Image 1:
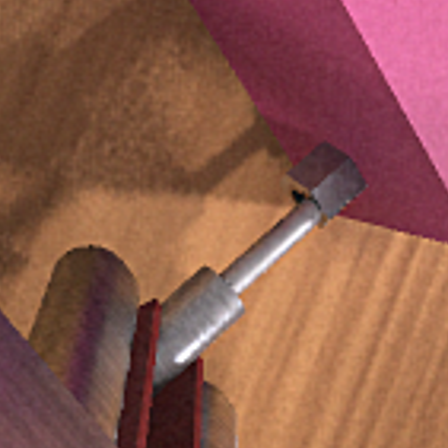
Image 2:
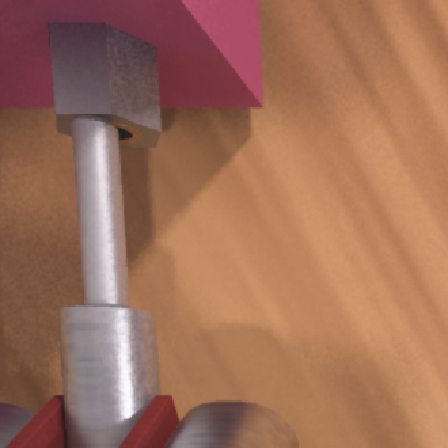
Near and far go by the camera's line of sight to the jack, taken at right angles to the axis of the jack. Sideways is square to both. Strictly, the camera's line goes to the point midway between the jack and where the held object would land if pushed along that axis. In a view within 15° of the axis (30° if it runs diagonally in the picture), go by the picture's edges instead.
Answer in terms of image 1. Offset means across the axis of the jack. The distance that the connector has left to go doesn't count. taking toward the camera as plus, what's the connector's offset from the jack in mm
+3 mm
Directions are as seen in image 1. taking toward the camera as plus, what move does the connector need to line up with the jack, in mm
-3 mm
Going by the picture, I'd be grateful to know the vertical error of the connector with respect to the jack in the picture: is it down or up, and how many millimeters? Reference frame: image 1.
Down, 2 mm
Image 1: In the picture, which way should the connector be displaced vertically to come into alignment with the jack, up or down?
Up
